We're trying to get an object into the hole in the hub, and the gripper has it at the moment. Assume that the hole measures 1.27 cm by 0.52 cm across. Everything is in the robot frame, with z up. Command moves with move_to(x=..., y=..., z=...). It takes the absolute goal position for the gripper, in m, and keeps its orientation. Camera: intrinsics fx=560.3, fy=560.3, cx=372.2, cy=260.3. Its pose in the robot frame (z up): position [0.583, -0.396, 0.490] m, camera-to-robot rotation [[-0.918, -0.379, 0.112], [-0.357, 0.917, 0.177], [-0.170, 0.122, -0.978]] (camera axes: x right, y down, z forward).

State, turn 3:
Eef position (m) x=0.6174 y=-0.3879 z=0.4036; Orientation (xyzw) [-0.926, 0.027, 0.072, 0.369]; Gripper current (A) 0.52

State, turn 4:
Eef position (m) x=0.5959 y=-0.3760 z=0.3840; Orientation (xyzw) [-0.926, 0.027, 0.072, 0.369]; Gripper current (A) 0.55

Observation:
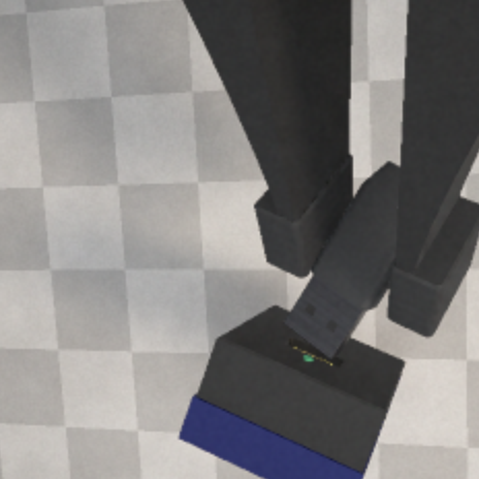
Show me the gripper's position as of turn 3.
x=0.6174 y=-0.3879 z=0.4036
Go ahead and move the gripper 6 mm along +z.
move_to(x=0.5959, y=-0.3760, z=0.3900)
